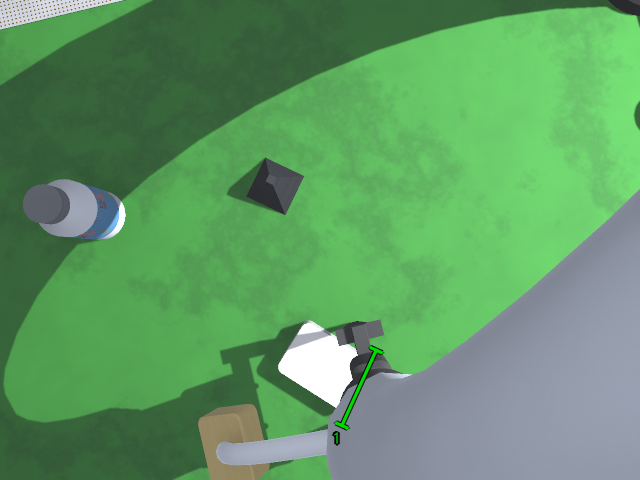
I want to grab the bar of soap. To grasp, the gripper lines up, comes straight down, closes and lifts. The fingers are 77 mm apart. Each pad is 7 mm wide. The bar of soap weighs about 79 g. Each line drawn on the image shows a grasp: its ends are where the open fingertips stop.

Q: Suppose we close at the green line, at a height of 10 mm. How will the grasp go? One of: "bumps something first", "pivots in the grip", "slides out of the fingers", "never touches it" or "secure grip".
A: secure grip
